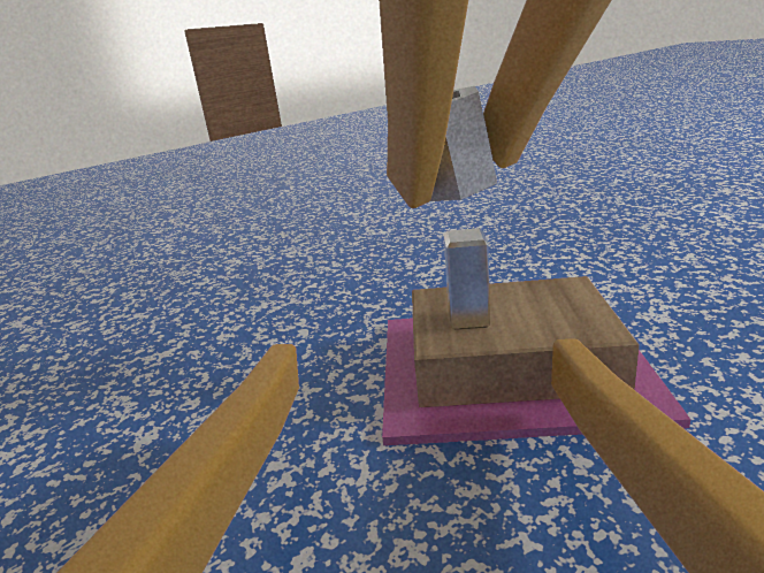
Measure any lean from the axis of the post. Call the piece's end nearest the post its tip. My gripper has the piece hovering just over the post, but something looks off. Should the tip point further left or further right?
Further left.

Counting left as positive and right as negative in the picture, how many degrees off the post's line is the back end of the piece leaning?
10°

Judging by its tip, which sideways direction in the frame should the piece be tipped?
Left

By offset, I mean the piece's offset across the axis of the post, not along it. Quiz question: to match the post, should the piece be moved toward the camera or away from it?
Toward it

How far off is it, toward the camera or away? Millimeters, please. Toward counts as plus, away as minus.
-8.7 mm

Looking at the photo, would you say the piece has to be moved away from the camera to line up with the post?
No

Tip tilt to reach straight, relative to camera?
2° toward the camera.

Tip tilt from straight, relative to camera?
2° away from the camera.

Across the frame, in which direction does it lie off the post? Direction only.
left

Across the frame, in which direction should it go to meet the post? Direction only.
right
